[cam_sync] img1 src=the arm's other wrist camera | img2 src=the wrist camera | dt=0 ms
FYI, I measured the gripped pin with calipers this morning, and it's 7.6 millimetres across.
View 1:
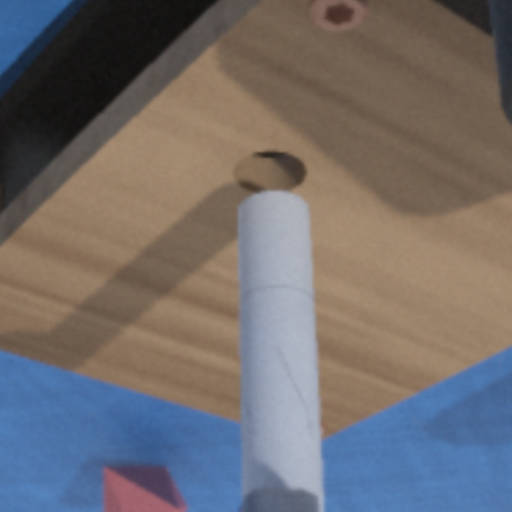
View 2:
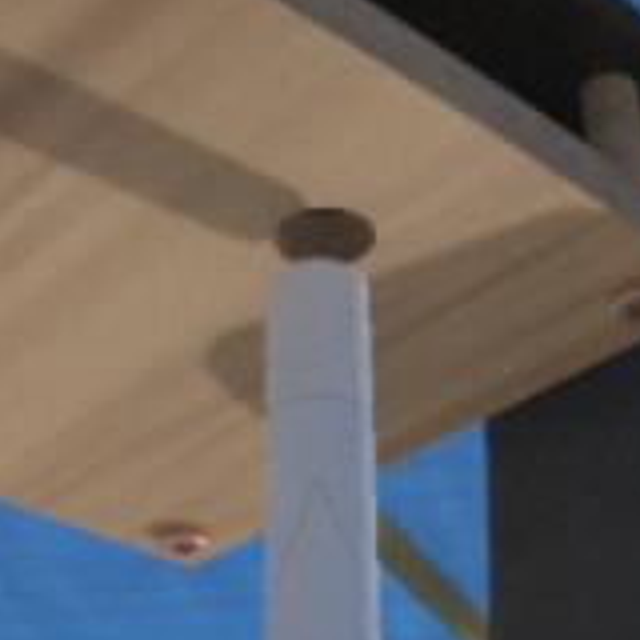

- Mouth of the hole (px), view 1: [270, 173]
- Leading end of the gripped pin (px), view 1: [273, 207]
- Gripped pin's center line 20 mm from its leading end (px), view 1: [279, 378]
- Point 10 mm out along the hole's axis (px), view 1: [272, 251]
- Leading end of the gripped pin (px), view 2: [316, 283]
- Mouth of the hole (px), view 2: [324, 238]
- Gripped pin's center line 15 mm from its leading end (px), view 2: [319, 463]
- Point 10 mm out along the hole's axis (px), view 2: [328, 351]
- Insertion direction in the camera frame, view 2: [0.00, -0.91, 0.42]
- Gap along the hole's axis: 0.40 cm
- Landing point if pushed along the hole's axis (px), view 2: [314, 239]
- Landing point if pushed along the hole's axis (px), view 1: [271, 177]

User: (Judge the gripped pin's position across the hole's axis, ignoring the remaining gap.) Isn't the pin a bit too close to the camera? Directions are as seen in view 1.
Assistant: No

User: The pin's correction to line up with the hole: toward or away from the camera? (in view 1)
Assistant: Toward

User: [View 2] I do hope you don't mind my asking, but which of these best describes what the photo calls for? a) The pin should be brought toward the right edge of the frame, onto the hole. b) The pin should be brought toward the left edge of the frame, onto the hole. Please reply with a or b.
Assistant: a

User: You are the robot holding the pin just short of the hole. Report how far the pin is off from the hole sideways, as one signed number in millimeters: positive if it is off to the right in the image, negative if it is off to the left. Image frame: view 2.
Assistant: -0.7 mm
